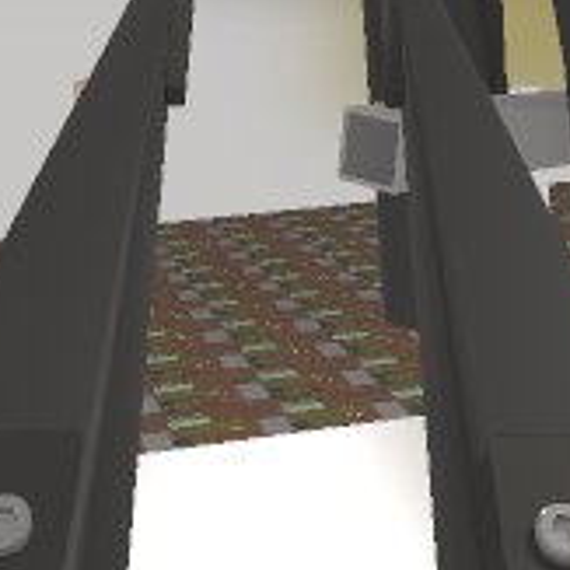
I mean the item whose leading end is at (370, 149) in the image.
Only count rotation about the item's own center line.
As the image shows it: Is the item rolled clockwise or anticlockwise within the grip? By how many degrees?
9.2 degrees clockwise
